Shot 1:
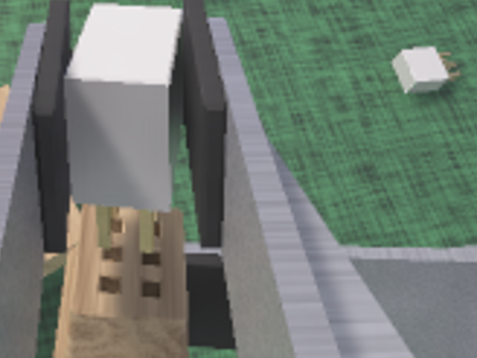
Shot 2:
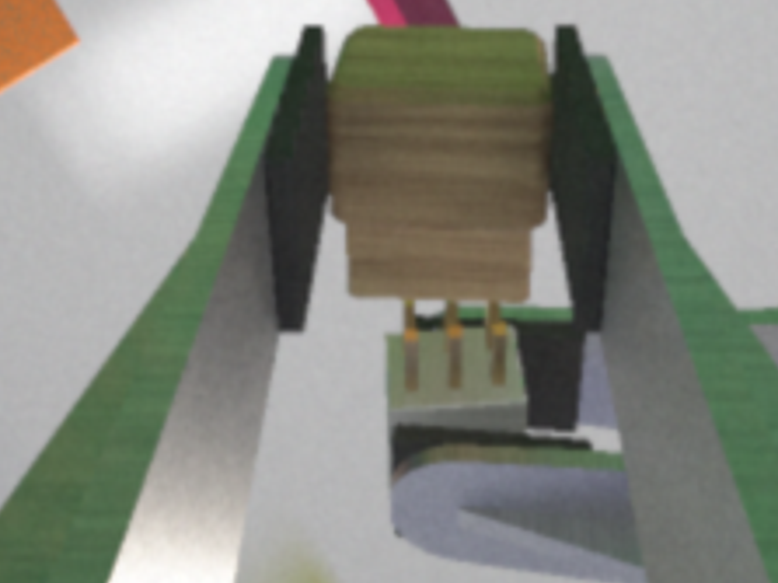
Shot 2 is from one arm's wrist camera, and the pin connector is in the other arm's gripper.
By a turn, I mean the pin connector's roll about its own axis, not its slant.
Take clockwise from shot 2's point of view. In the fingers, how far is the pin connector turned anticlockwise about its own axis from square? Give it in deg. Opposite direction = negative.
+9.8
